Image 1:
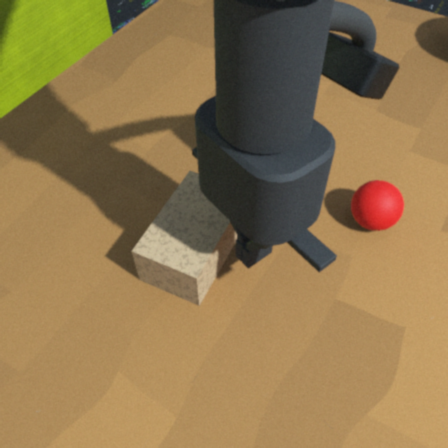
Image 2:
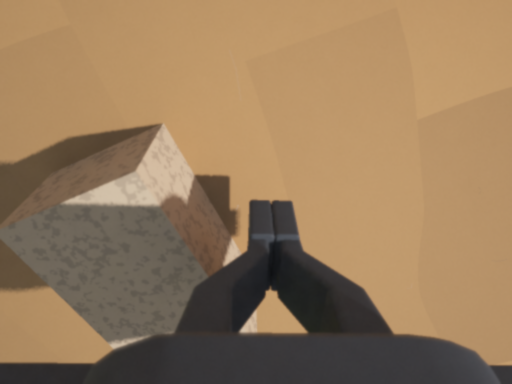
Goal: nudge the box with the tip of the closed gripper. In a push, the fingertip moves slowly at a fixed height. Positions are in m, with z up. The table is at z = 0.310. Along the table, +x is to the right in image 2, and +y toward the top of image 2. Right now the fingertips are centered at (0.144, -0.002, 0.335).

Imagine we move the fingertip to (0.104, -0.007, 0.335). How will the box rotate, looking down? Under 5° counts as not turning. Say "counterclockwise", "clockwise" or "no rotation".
counterclockwise
